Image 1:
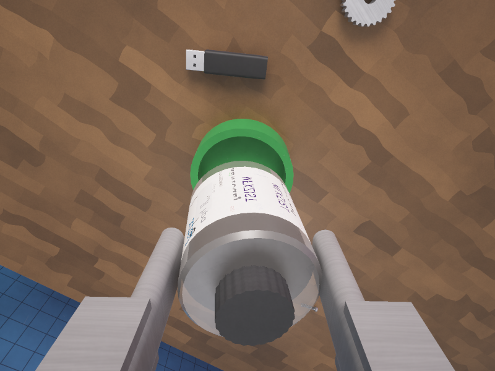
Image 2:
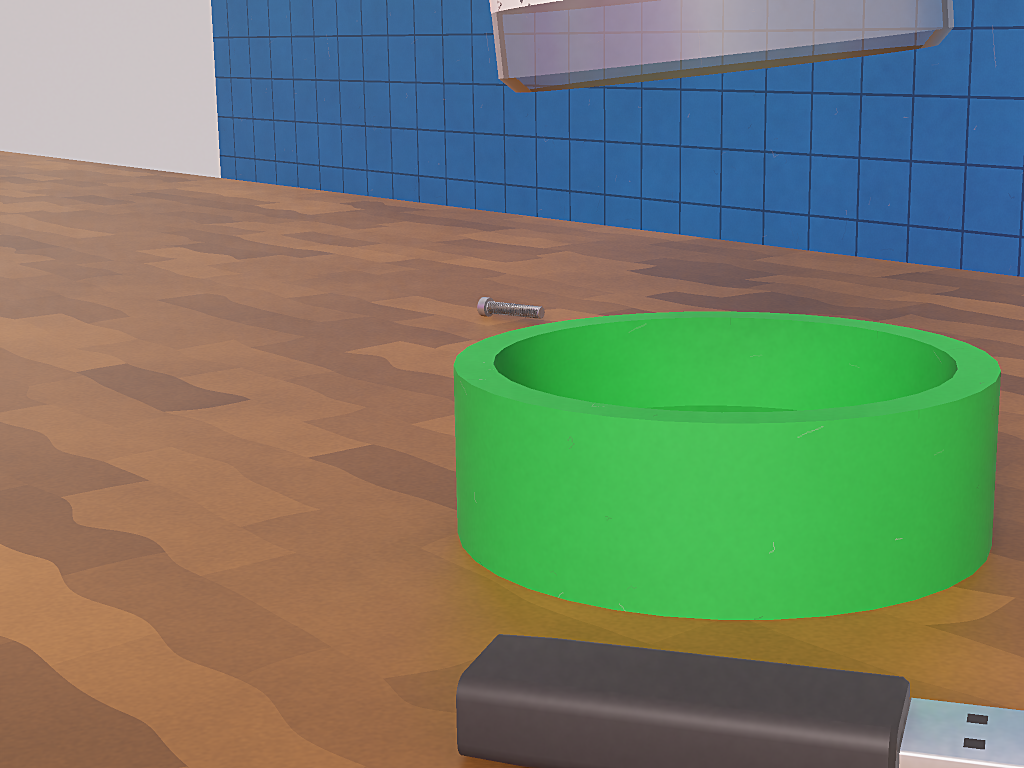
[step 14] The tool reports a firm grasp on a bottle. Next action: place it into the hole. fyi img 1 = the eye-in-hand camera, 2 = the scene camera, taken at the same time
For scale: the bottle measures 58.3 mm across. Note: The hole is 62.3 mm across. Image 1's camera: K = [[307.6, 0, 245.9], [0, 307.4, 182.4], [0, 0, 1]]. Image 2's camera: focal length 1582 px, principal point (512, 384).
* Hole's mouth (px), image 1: (241, 178)
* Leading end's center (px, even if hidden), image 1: (240, 204)
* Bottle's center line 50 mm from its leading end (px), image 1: (247, 262)
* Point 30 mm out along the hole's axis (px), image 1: (240, 199)
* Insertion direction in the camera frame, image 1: [0.01, -0.45, 0.89]
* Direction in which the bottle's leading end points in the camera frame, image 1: [-0.08, -0.45, 0.89]
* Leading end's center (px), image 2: (722, 68)
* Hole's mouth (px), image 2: (721, 358)
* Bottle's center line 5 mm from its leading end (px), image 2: (719, 29)
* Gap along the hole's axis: 38.8 mm
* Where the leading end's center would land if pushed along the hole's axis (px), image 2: (719, 360)
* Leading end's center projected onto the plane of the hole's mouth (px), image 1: (241, 176)
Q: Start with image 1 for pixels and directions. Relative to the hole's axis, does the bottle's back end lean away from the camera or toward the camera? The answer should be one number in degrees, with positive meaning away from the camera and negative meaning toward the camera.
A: -1
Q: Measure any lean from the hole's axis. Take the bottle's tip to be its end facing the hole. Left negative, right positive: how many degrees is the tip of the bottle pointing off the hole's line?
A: -6°
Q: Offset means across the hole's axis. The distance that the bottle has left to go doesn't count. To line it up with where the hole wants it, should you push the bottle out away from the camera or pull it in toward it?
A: Push out
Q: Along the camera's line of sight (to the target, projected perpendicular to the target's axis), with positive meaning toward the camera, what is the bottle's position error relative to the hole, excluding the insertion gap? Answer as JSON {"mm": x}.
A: {"mm": 1.7}
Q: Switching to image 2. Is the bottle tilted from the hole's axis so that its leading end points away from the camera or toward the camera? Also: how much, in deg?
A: 0°
